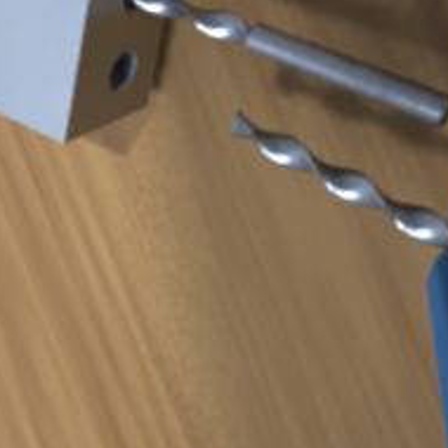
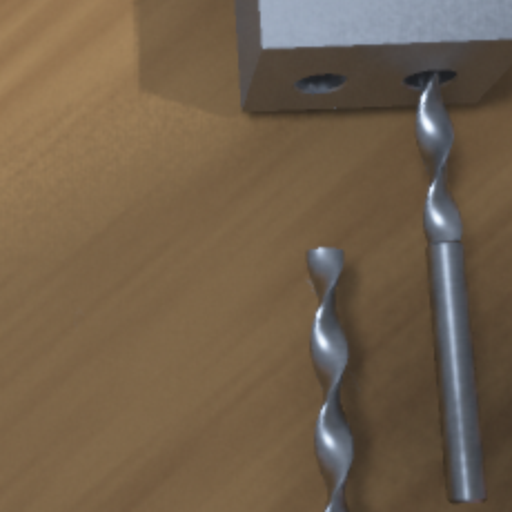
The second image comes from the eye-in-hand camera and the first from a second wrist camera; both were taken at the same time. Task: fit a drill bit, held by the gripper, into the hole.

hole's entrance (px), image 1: [123, 71]
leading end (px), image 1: [236, 122]
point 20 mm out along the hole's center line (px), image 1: [228, 116]
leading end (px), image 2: [324, 250]
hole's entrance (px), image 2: [321, 84]
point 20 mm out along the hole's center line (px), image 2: [332, 240]
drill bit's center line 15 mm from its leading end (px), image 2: [330, 370]
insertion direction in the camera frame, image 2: [-0.04, -0.99, 0.16]
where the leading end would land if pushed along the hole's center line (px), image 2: [313, 86]
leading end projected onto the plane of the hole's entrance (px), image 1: [125, 75]
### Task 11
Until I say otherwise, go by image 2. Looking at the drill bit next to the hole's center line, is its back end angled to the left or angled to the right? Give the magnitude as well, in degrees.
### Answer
left, 1°
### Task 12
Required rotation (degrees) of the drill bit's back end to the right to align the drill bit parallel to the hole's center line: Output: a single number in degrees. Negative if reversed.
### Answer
1
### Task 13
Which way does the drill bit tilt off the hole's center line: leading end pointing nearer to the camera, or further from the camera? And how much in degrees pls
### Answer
further, 6°
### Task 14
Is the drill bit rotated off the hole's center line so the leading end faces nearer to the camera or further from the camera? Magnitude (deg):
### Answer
further, 6°
